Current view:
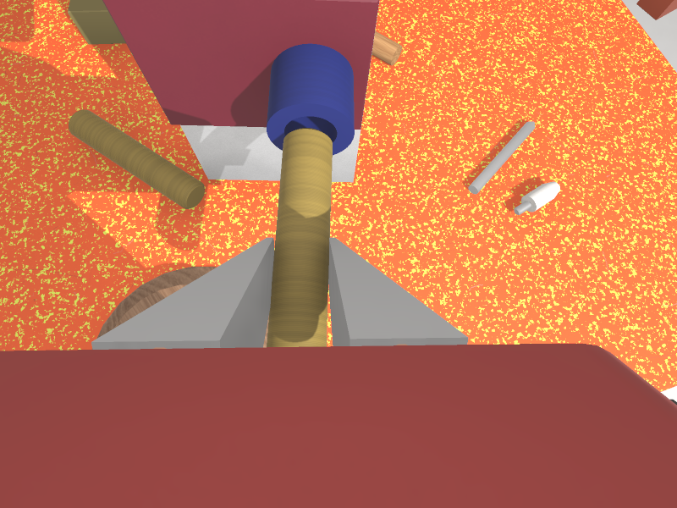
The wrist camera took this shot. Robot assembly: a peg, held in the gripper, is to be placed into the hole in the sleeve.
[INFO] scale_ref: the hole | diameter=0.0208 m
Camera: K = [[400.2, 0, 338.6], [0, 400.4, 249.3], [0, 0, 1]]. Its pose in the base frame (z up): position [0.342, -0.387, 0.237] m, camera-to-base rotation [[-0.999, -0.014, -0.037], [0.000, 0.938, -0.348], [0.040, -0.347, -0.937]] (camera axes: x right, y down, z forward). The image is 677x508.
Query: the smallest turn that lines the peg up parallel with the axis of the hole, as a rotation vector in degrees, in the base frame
[0, 0, 1]
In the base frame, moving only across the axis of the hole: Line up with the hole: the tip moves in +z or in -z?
+z
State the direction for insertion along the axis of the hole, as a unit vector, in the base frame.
[0.00, -1.00, 0.00]
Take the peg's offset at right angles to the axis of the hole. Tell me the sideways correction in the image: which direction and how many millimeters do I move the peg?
Right, 0.9 mm
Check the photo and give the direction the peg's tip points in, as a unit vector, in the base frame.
[-0.02, -1.00, 0.00]
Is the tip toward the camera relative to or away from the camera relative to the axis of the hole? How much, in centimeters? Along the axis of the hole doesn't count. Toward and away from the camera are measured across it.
0.39 cm away
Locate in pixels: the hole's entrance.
[310, 133]
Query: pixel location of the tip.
[308, 140]
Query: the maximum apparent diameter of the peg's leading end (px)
39
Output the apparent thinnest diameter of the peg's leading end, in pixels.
23
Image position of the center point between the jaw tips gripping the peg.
[301, 258]
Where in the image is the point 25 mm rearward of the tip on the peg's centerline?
[305, 195]
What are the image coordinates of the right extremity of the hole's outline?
[337, 135]
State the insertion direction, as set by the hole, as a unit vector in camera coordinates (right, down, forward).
[0.00, -0.94, 0.35]
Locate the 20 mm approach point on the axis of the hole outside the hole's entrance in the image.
[309, 178]
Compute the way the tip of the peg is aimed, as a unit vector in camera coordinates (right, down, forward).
[0.02, -0.94, 0.35]
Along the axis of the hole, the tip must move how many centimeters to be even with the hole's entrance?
0.03 cm
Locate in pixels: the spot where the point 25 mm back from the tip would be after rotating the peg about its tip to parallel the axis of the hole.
[306, 195]
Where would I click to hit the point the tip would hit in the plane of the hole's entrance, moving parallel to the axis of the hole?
[308, 139]
